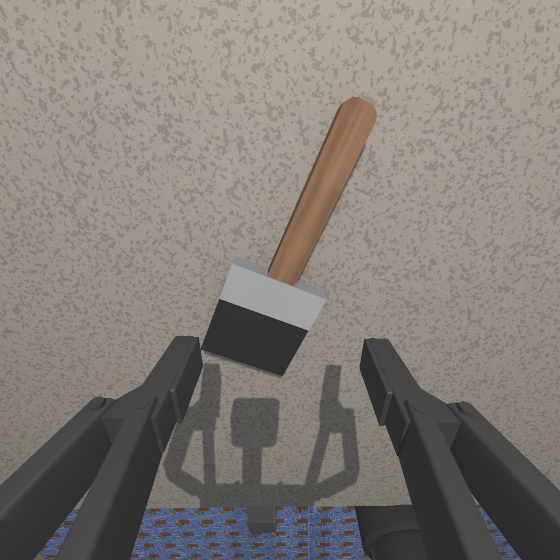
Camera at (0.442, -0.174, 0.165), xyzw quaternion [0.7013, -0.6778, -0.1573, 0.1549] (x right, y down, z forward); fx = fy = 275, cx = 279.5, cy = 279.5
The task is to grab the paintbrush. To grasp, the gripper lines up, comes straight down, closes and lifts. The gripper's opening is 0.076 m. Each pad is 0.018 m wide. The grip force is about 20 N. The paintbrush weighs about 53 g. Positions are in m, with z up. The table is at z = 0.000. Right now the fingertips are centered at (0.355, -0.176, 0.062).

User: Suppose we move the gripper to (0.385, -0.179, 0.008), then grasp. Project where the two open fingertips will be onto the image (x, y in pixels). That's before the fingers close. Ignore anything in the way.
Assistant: (226, 253) and (351, 254)

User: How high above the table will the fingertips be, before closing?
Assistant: 0.008 m

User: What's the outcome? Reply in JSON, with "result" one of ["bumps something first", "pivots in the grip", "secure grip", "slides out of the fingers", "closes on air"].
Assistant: {"result": "secure grip"}
